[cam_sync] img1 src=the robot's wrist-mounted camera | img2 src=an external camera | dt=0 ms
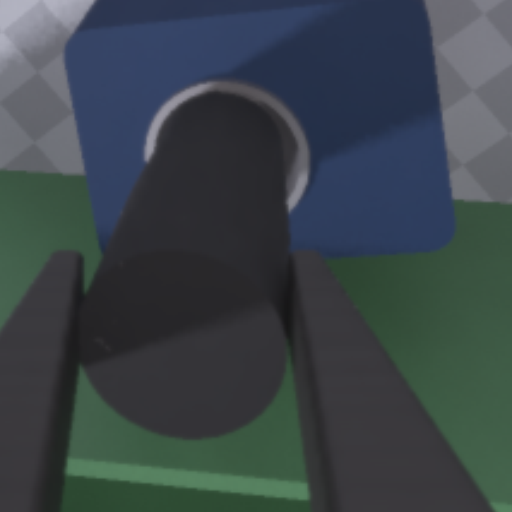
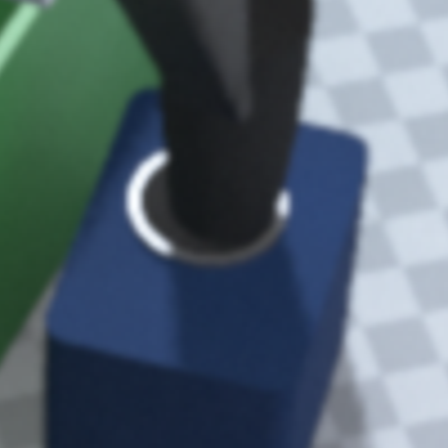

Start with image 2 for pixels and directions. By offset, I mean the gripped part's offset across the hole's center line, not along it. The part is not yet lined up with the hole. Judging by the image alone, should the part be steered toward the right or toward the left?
Toward the left
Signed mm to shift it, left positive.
2 mm
